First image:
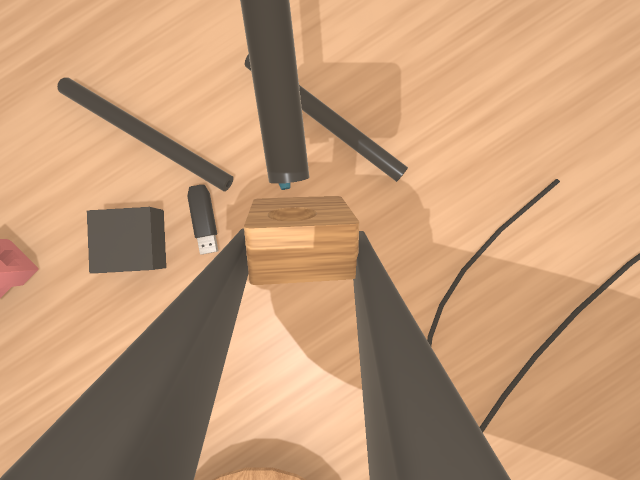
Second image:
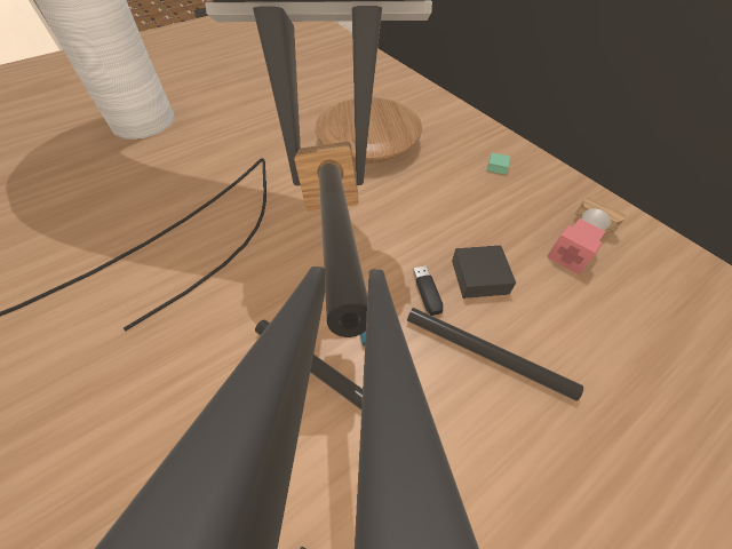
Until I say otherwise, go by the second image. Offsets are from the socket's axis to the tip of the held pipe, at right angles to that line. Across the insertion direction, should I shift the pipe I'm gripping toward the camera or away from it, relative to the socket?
I should shift it away from the camera.
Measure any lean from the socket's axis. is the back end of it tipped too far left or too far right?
right
